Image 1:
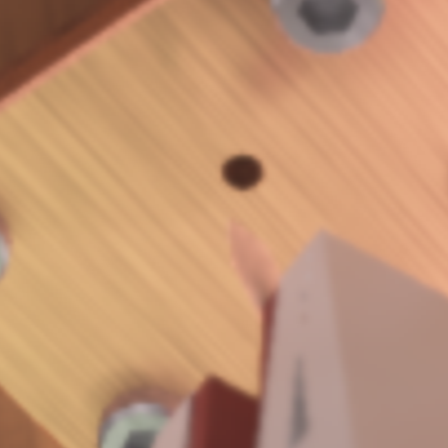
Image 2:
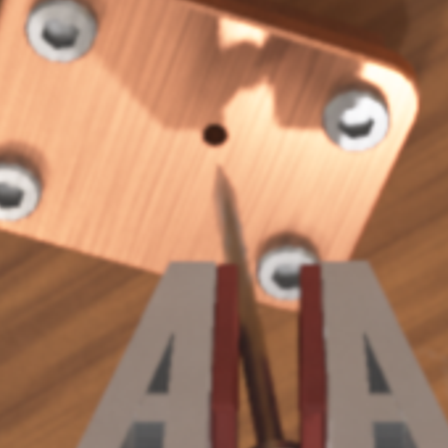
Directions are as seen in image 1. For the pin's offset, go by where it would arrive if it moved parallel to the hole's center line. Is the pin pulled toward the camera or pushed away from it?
pulled
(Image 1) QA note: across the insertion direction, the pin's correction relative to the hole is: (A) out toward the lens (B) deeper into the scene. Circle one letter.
B
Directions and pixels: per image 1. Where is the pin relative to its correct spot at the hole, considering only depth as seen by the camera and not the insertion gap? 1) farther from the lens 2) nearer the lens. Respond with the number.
2
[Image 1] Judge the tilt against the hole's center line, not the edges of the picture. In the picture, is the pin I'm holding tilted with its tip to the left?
Yes
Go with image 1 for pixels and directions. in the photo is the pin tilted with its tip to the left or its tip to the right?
left
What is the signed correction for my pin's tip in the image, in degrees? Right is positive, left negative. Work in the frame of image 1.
19°
